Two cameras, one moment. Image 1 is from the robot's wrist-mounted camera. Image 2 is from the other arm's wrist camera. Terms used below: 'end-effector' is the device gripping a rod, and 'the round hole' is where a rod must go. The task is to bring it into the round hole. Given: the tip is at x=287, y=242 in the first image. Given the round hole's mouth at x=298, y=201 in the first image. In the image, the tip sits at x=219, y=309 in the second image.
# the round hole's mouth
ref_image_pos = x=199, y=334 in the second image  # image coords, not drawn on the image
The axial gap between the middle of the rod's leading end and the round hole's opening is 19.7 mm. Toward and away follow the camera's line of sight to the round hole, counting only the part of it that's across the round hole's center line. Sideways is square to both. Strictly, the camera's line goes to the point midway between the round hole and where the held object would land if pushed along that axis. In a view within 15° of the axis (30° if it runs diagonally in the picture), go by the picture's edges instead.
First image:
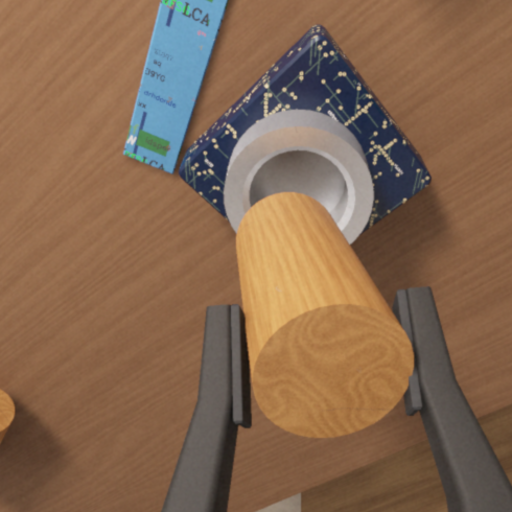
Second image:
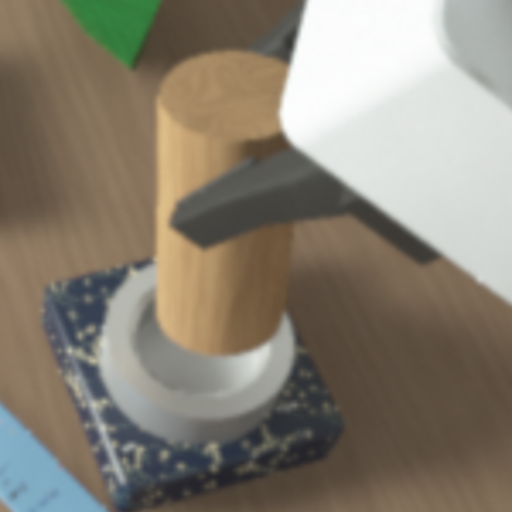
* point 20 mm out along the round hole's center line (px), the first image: x=299, y=234
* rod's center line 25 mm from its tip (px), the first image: x=300, y=279
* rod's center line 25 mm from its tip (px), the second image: x=224, y=234
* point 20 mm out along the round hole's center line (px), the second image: x=212, y=293
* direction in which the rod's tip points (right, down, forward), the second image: [0.11, 0.72, 0.68]
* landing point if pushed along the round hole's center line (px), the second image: x=206, y=350
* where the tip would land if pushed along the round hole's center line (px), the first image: x=287, y=210
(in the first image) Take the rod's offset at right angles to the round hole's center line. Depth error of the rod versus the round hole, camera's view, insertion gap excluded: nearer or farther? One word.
farther
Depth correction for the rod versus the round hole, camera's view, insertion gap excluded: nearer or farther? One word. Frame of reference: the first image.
nearer
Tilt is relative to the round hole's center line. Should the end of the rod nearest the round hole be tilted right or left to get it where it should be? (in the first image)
right
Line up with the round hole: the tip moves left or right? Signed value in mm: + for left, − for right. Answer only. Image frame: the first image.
-3.6
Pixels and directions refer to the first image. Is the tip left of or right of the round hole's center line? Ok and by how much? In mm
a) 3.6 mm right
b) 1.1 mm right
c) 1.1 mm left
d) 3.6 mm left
d
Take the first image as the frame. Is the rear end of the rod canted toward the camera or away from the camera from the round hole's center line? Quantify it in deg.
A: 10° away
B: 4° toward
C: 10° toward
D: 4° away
C
